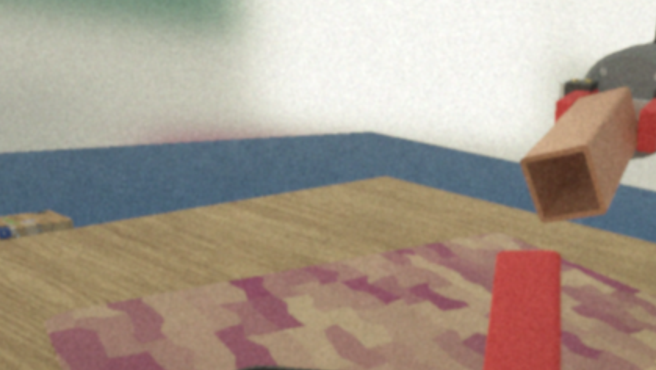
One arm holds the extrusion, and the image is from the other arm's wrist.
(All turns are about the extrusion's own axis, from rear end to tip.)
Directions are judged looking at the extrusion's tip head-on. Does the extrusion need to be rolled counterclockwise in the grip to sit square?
No
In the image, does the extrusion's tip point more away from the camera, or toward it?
Toward
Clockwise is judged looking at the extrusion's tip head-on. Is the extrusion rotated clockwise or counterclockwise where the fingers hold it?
Counterclockwise
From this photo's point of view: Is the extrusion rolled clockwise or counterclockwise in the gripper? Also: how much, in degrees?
Counterclockwise, 18°
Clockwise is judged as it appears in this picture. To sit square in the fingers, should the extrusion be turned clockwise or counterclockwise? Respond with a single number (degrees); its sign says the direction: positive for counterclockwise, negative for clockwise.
-18
